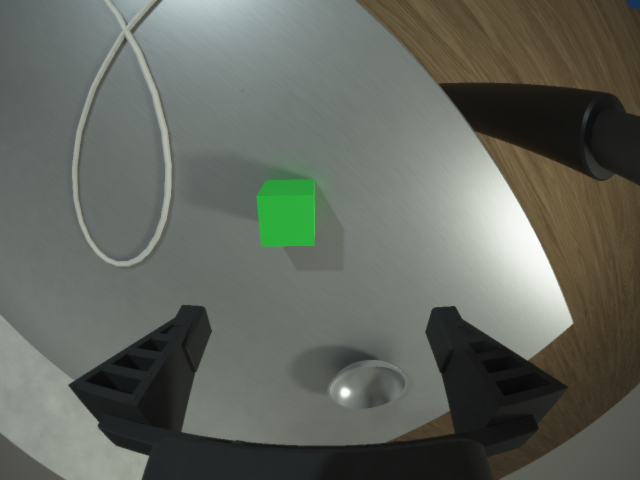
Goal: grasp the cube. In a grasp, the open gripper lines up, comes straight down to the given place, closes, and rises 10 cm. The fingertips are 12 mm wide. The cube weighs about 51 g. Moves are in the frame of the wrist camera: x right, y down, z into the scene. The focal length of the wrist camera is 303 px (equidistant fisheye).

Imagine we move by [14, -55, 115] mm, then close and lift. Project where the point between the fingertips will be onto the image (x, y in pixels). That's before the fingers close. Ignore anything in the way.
[337, 209]

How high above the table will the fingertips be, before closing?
16 mm

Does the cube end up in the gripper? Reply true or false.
false

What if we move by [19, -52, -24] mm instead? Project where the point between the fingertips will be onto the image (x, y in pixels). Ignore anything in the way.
[382, 173]

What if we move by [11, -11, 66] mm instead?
[338, 274]

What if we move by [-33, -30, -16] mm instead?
[217, 245]

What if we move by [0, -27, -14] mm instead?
[318, 254]

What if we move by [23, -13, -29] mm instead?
[397, 305]

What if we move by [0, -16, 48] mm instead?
[318, 269]

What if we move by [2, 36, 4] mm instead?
[323, 400]

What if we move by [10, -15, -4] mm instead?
[346, 286]
